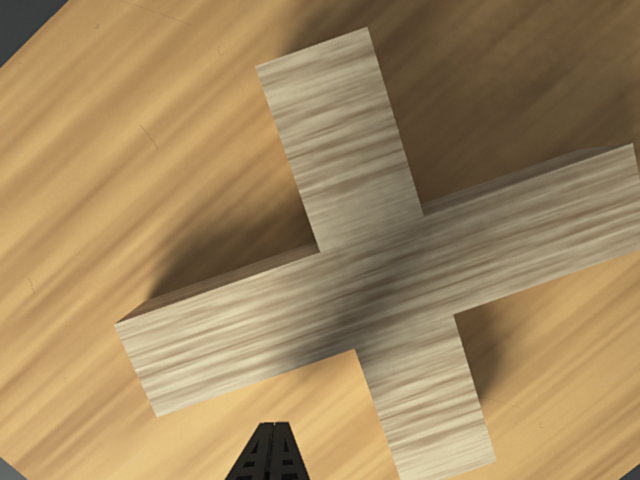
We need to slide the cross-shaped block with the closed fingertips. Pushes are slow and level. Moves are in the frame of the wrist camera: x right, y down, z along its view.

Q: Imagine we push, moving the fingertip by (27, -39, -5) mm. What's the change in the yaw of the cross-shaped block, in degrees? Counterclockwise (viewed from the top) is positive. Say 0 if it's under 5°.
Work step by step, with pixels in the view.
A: The push goes from (274, 435) to (364, 309).
In the view, it goes mostly up.
The center of mass is at (380, 275). Projected to the push's height, it's at (384, 279).
The push's line passes through the center of mass.
Pushing up, through the center of mass, slides it with almost no turn.
Answer: 0

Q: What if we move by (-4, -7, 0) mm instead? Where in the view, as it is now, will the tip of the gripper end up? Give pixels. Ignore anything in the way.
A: (260, 411)
